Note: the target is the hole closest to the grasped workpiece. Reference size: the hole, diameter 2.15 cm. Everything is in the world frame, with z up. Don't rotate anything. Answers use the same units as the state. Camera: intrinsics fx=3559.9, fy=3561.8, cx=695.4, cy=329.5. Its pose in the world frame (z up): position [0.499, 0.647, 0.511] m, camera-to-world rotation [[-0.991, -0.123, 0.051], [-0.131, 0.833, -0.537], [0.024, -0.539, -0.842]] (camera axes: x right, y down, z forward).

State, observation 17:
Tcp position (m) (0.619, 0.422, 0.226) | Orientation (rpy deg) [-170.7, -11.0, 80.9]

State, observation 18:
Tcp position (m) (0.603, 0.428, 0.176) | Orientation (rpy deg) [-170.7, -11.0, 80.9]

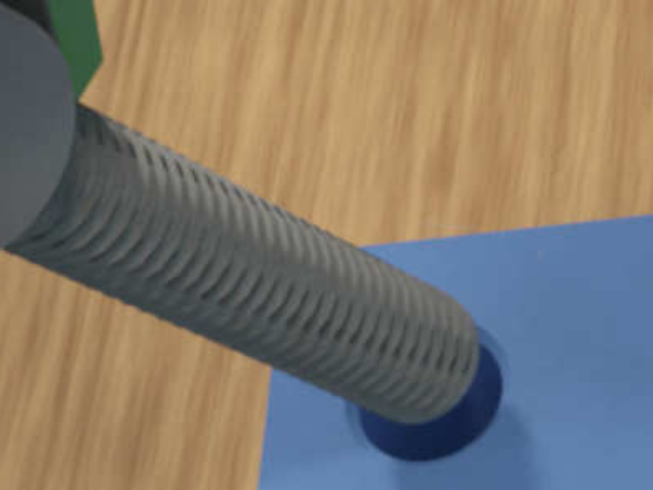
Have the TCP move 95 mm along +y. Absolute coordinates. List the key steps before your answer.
Now at (0.603, 0.428, 0.176)
Move by (0.000, 0.095, 0.000)
x: 0.603 + 0.000 = 0.603
y: 0.428 + 0.095 = 0.523
z: 0.176 + 0.000 = 0.176
So: (0.603, 0.523, 0.176)
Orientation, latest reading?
[-170.7, -11.0, 80.9]
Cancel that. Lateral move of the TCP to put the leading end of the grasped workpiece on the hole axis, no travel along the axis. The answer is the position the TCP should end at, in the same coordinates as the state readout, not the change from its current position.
(0.603, 0.430, 0.176)
